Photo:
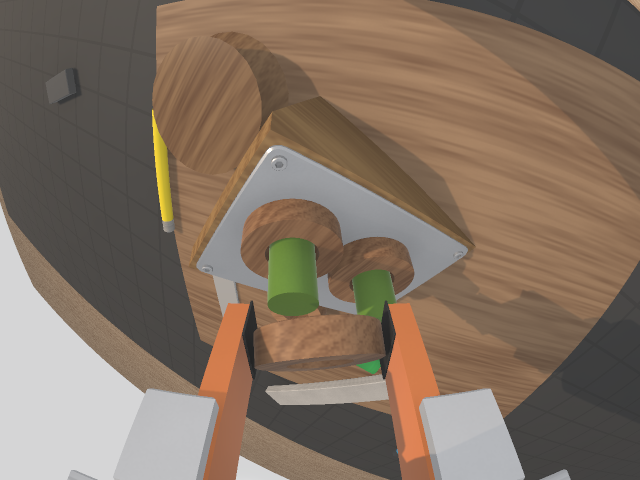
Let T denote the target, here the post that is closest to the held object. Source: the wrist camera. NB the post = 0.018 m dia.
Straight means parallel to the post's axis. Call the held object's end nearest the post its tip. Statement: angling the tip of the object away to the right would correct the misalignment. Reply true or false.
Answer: true

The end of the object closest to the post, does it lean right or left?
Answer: It leans left.

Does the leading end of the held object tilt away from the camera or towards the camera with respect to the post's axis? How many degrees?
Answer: towards, 11°

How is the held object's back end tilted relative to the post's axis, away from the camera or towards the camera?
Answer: away

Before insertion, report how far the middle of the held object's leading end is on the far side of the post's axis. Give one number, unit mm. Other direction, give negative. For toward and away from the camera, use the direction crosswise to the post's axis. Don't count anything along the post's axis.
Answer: -5

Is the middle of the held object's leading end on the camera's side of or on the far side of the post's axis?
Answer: camera's side

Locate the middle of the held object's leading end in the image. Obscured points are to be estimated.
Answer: (317, 331)

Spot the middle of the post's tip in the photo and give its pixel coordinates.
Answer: (293, 305)

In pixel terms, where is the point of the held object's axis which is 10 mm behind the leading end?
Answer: (320, 362)

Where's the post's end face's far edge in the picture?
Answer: (294, 316)

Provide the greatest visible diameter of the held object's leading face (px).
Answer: 128 px

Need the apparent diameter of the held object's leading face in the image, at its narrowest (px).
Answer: 26 px

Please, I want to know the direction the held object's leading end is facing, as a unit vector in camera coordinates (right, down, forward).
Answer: [-0.09, -0.87, 0.48]

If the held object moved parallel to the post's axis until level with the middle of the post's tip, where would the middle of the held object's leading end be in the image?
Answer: (314, 296)

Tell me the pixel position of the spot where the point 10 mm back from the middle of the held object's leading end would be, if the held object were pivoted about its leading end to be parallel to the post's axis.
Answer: (319, 360)

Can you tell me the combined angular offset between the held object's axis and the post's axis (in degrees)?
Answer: 11°
